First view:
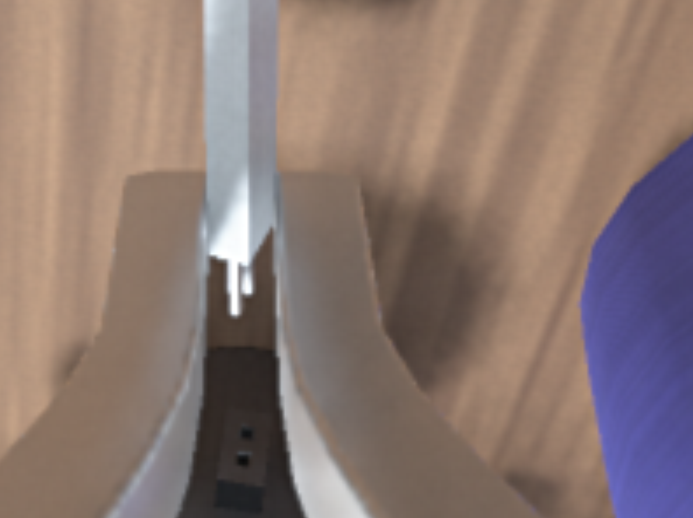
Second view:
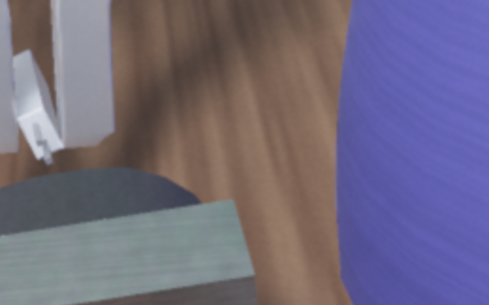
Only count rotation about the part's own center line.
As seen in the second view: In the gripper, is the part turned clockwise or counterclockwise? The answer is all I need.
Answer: counterclockwise
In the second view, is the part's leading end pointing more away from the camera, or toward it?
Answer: toward
